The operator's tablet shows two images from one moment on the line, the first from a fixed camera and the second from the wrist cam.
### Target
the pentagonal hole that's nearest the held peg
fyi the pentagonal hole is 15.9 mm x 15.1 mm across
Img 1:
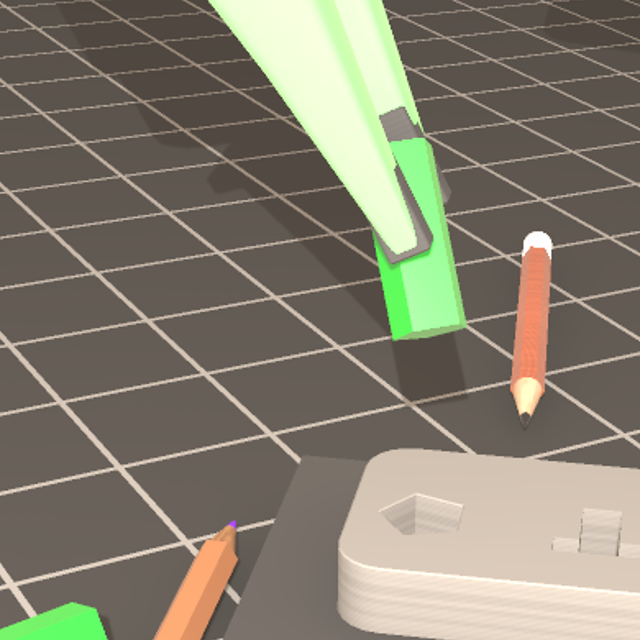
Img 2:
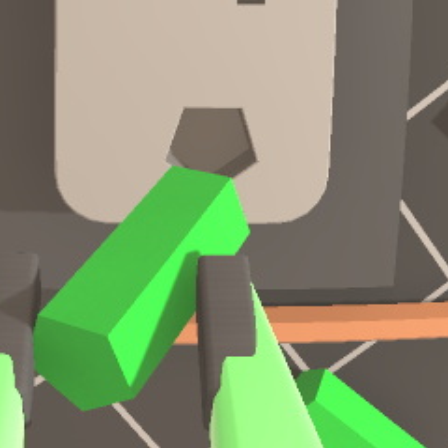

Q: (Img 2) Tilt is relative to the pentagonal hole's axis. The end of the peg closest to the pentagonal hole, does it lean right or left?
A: It leans right.
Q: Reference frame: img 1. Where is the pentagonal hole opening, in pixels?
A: (423, 514)
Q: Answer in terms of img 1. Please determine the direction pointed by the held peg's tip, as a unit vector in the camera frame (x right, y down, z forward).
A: [0.19, 0.98, -0.07]
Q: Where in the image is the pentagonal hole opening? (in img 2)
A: (211, 147)
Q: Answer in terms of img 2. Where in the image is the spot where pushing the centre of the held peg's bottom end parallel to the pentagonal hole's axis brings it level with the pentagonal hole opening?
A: (185, 148)
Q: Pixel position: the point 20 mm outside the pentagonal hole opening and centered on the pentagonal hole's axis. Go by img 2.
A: (223, 177)
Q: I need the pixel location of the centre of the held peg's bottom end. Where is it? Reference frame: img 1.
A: (431, 332)
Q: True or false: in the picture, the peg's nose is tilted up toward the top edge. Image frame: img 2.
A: True
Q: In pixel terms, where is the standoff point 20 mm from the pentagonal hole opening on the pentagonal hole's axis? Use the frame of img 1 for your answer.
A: (427, 418)
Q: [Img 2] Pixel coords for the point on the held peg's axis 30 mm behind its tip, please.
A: (95, 343)
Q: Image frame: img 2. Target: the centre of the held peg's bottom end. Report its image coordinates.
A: (202, 208)
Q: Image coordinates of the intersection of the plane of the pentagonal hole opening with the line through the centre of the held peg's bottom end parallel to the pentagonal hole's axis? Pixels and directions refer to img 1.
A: (425, 503)
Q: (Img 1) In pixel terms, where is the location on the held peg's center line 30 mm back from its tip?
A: (400, 170)
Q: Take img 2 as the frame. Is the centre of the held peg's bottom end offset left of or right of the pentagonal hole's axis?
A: Left
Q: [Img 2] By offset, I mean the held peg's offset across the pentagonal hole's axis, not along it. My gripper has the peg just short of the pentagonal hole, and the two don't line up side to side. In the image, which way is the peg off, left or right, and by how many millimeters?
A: Left, 4.5 mm
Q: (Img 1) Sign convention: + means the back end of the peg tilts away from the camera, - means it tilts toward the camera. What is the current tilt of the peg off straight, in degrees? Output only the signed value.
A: +30
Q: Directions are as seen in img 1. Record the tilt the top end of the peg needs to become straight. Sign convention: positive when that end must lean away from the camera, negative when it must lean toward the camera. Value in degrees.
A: -30°
